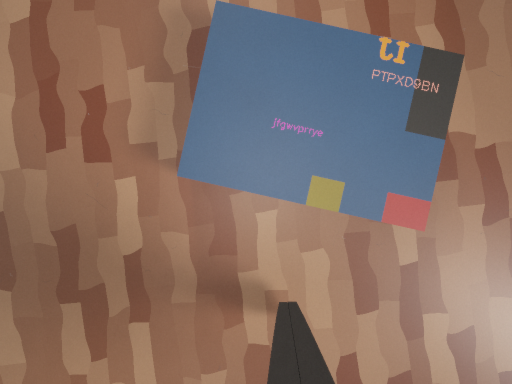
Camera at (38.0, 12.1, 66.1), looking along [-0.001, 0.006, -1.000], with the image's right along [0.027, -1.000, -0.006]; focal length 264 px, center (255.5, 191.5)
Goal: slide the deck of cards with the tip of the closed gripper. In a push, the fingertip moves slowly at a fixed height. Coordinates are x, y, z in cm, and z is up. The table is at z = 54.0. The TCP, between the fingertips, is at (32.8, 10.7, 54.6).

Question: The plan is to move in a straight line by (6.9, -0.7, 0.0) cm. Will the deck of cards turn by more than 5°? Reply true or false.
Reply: false
